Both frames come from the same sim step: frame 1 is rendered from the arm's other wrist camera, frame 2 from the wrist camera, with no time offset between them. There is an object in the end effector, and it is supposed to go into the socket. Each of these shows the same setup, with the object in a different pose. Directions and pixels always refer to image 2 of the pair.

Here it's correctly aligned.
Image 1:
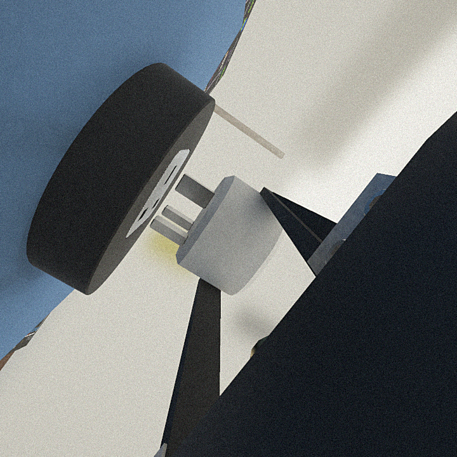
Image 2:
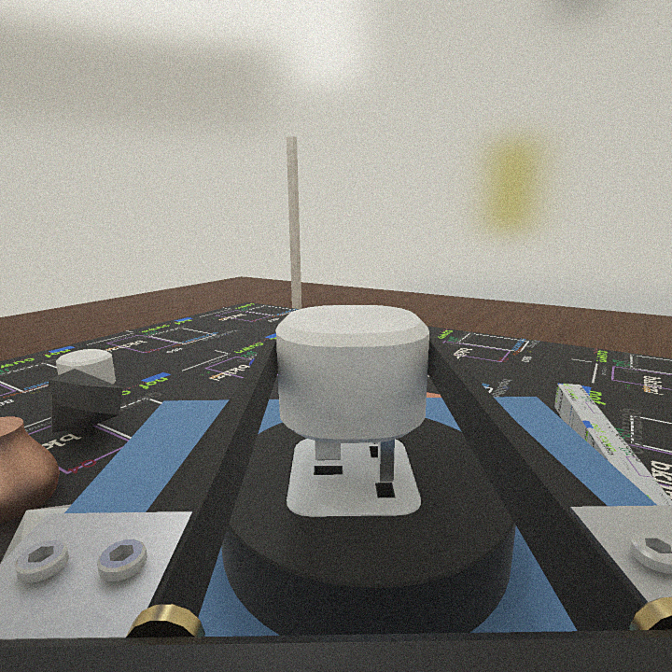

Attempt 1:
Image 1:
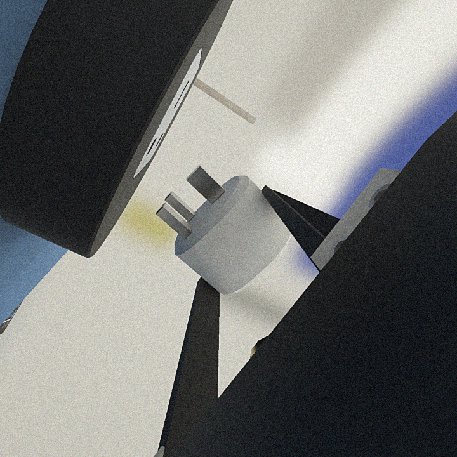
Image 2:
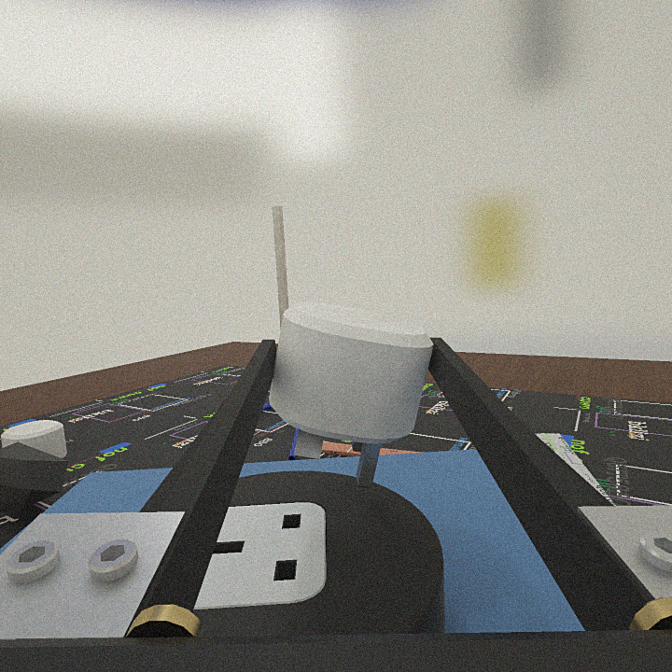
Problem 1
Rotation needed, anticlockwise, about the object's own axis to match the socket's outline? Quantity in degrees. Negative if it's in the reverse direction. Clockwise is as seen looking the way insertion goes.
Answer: 0
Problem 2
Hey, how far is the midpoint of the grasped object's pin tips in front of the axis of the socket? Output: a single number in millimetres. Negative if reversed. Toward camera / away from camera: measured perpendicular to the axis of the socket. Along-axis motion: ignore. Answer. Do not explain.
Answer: -17.7
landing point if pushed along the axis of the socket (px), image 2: [332, 503]

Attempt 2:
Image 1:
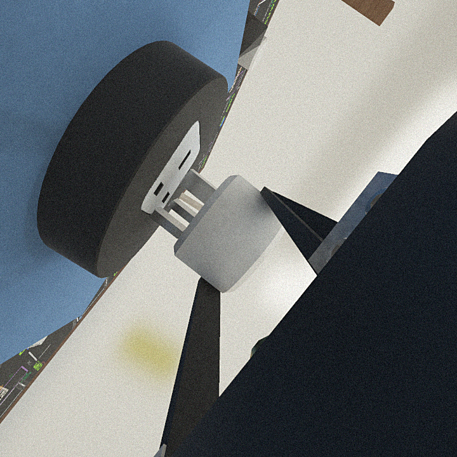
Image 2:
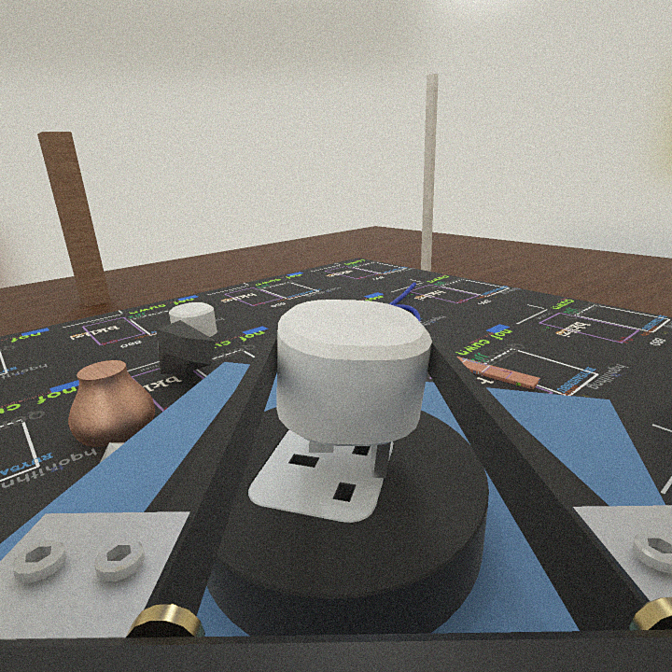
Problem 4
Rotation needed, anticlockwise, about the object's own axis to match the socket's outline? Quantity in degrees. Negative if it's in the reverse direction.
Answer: -22
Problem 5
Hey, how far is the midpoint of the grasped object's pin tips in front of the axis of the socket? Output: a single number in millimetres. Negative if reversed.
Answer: -3.4
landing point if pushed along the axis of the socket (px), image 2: [343, 456]

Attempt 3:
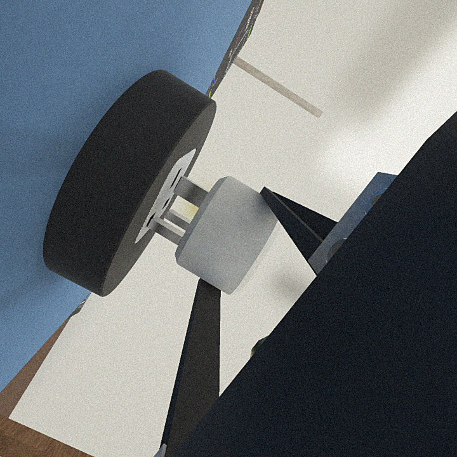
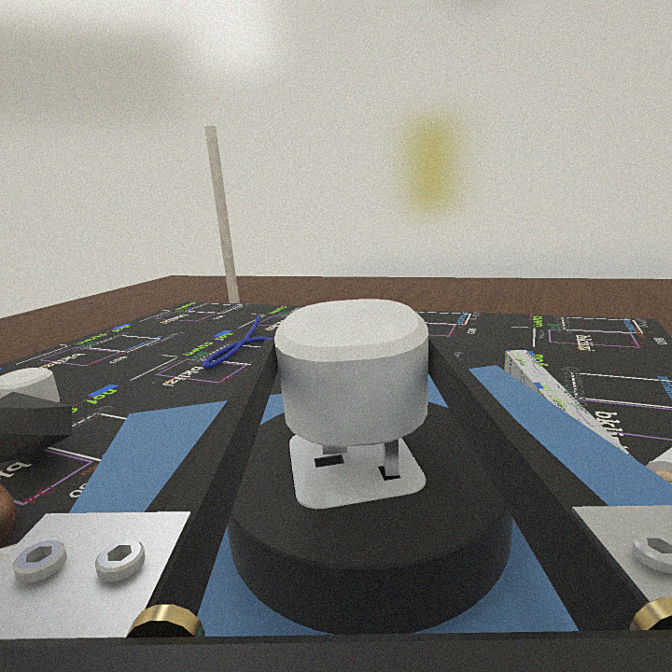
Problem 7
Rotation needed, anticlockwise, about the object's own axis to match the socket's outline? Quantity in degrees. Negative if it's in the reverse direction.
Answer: 9
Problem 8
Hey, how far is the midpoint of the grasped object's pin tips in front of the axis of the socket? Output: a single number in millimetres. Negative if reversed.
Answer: -2.0
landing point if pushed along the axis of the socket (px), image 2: [358, 453]

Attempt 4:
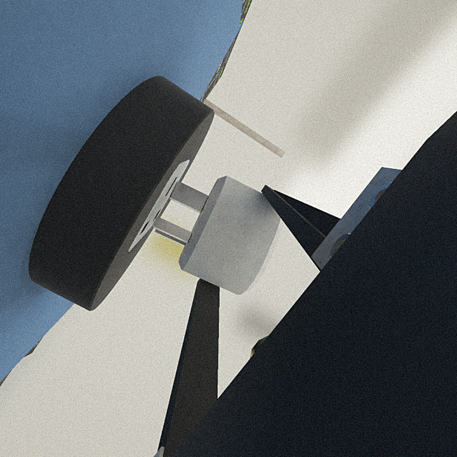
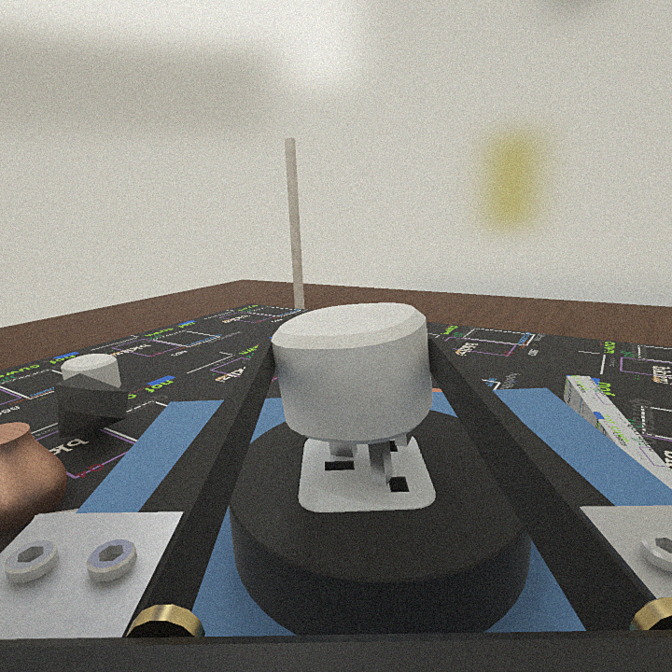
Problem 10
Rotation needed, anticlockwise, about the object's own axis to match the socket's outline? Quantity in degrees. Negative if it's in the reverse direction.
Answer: 25
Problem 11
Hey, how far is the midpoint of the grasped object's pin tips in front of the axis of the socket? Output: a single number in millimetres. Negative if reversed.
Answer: -1.8
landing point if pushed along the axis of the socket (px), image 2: [365, 461]
